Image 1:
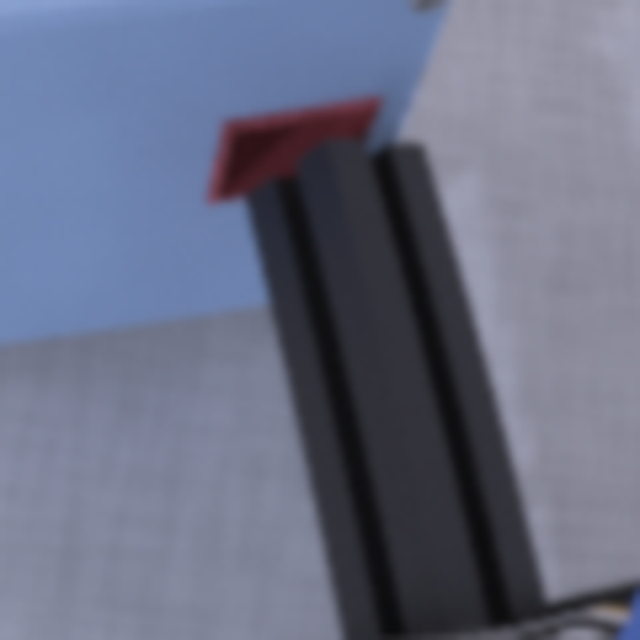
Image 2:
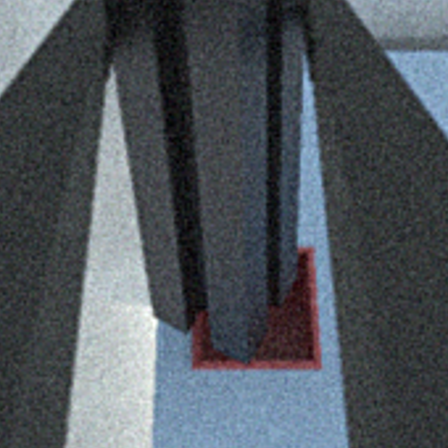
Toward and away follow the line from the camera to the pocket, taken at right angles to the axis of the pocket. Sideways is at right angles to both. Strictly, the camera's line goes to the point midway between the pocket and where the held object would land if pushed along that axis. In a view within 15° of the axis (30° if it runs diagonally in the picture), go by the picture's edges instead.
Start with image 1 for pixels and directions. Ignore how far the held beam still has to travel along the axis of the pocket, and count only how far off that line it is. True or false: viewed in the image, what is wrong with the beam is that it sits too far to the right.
True
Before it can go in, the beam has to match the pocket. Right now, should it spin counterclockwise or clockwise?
counterclockwise
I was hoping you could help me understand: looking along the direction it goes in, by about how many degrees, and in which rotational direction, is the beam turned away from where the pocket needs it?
29° clockwise
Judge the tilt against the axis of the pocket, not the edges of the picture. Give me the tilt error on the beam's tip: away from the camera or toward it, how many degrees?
Toward the camera, 7°
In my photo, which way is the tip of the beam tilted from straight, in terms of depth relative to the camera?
Toward the camera
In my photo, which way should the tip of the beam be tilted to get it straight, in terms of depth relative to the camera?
Away from the camera
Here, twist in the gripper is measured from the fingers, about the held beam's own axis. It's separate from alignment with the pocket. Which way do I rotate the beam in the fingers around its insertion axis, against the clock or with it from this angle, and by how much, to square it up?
Against the clock, 29°
